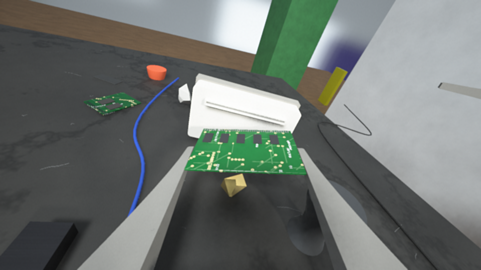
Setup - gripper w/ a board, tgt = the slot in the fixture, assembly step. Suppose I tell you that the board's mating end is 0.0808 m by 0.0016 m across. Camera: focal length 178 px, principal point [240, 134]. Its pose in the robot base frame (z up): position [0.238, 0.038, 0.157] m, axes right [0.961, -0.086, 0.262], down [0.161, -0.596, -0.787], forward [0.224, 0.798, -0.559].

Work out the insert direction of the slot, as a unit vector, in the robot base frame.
[0.12, 0.99, 0.00]
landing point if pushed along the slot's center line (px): [246, 119]
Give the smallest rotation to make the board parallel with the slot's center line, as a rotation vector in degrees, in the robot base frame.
[3, 0, 2]
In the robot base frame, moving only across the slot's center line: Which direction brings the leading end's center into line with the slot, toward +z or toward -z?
+z
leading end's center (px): [246, 130]
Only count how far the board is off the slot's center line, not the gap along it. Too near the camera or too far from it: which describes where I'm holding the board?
Too far from it.
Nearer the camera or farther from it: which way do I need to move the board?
Nearer the camera.
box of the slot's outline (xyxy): [207, 101, 283, 123]
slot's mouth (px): [246, 113]
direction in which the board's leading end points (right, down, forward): [0.06, -0.51, 0.86]
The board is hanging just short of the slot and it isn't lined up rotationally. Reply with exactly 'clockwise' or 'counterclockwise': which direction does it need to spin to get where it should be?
clockwise
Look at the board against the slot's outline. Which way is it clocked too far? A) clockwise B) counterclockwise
B
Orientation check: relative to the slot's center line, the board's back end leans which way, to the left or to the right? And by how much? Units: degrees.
left, 1°
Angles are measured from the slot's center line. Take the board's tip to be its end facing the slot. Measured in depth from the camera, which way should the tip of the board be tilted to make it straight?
Toward the camera
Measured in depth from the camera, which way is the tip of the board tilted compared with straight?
Away from the camera
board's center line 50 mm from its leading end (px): [244, 165]
